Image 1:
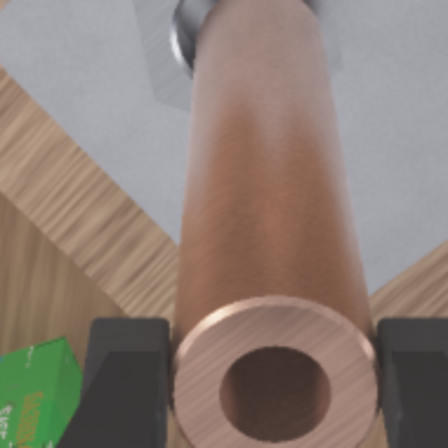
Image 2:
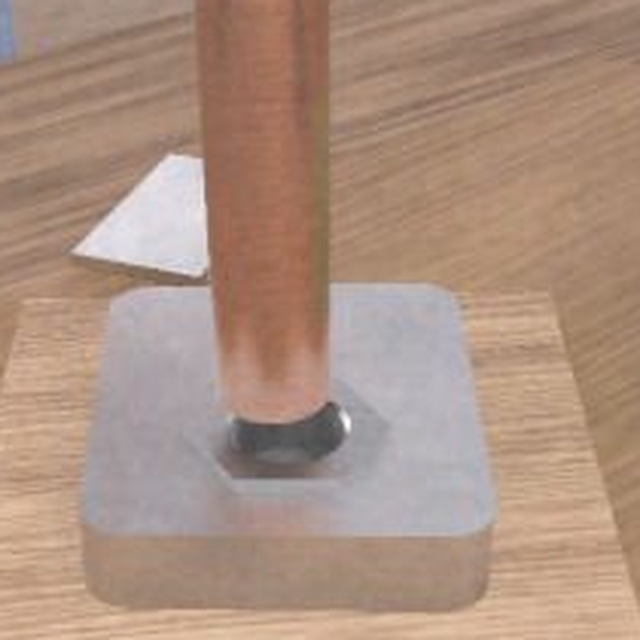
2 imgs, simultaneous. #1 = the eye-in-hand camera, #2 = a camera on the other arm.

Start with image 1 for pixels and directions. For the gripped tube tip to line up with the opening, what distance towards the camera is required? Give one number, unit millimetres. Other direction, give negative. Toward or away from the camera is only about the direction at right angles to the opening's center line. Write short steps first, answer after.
Image 1: tip at (260, 48), opening at (238, 33)
Image 2: tip at (273, 388), opening at (287, 425)
Let g be the gap along the axis, d the offset away from image 1's camera, and s the offset to the right in image 1
s ≈ 4.0 mm
In image 1 it looks 3.0 mm out along the axis: 0.34 g + 0.94 d - 0.02 s = 3.0
In image 2 it looks 8.0 mm out along the axis: 0.81 g + 0.46 d + 0.35 s = 8.0
Solving: g = 7.9 mm, d = 0.4 mm
Final answer: 0.4
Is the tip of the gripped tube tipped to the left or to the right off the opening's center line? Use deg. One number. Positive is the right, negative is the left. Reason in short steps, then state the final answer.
Tip at (260, 48)
50 mm back along its center line: (264, 143)
If it were straight, that would be at (267, 156)
The difference has a component of 2.4 px to the left
At about 6.12 px/mm, that's 2.4 / 6.12 = 0.4 mm
Its tail end leans asin(0.4 / 50) = 0° that way
Final answer: 0
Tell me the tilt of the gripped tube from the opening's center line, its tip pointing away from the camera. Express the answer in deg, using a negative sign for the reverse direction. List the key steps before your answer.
Tip at (260, 48)
50 mm back along its center line: (264, 143)
If it were straight, that would be at (267, 156)
The difference has a component of 12.8 px nearer to the camera
At about 5.56 px/mm, that's 12.8 / 5.56 = 2.3 mm
Its tail end leans asin(2.3 / 50) = 3° that way, so its tip points further from the camera
Final answer: 3
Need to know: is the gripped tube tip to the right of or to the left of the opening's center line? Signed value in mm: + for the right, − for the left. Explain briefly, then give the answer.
Tip at (260, 48), opening at (238, 33)
Gap along the axis ≈ 8.0 mm
Pushed straight in, it lands at (259, 34)
Its miss has a component of 20.2 px to the right
Scale that way ≈ 5.03 px/mm
Offset = 20.2 / 5.03 = 4.0 mm
Final answer: 4.0
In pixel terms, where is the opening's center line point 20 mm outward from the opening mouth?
(240, 70)
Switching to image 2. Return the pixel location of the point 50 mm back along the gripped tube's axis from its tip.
(267, 185)
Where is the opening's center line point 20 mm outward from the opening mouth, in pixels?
(287, 348)
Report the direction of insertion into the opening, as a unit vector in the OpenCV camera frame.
[0.08, 0.81, 0.58]
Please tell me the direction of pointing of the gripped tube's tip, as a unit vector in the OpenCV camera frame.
[0.11, 0.79, 0.61]
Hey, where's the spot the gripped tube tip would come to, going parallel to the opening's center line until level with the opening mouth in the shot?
(273, 418)
